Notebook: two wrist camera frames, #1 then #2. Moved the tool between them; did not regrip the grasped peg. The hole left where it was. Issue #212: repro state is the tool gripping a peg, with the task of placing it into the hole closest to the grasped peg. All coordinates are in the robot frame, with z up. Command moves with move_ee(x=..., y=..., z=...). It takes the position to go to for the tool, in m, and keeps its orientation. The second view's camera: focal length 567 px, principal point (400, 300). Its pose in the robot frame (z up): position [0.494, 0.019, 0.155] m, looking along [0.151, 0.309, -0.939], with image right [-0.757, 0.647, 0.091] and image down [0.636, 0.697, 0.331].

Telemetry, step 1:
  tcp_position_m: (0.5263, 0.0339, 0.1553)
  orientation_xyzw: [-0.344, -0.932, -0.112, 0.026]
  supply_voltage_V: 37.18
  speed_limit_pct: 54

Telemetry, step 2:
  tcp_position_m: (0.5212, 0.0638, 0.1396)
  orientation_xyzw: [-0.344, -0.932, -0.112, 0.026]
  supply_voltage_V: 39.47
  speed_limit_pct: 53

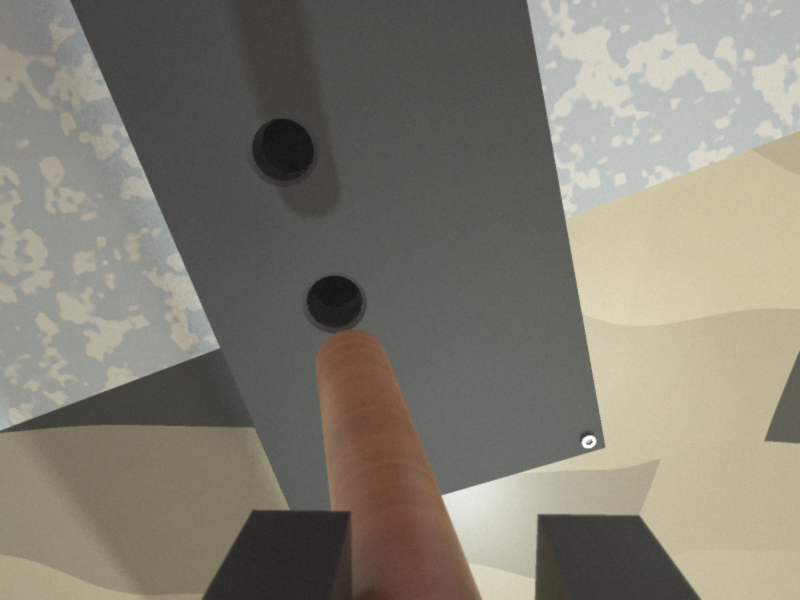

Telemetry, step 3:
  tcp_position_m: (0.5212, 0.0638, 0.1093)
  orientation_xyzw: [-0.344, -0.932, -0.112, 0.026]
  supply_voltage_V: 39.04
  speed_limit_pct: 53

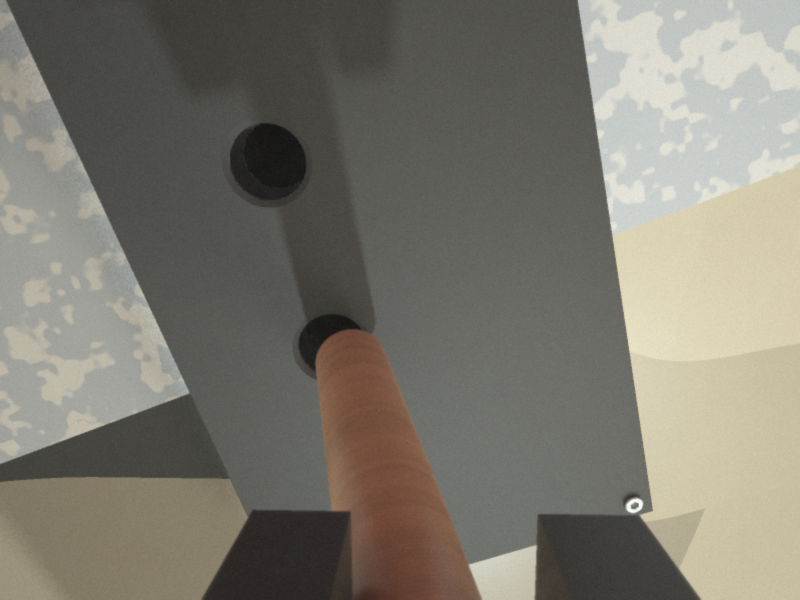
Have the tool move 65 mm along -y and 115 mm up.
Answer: move_ee(x=0.5212, y=-0.0012, z=0.2243)

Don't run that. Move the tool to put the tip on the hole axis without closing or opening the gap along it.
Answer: move_ee(x=0.5245, y=0.0613, z=0.1093)

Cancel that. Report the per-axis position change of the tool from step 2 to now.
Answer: (0.0000, 0.0000, -0.0303)
